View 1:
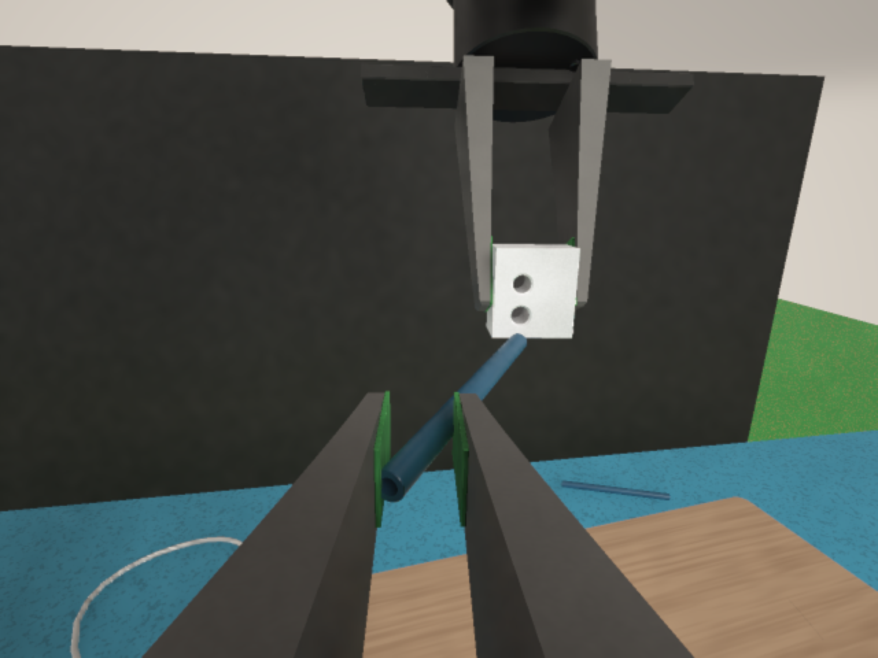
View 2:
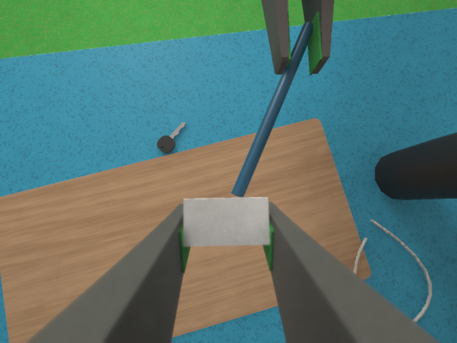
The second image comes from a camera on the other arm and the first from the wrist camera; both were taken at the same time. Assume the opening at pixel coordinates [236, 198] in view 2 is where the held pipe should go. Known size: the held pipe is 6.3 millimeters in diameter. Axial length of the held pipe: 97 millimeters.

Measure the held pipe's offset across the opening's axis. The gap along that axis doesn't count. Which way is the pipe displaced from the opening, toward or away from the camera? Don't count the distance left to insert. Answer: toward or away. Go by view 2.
away
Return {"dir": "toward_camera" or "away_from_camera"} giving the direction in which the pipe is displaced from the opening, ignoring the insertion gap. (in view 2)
{"dir": "away_from_camera"}
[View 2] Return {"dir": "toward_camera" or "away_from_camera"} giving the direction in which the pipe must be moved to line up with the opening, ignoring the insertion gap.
{"dir": "toward_camera"}
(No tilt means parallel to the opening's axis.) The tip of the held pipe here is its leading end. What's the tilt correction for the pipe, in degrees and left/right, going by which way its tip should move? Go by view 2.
24° right
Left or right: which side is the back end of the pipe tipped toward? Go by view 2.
Right
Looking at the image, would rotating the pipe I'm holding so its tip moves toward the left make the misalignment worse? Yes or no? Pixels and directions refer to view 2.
Yes
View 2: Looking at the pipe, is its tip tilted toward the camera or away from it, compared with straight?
toward
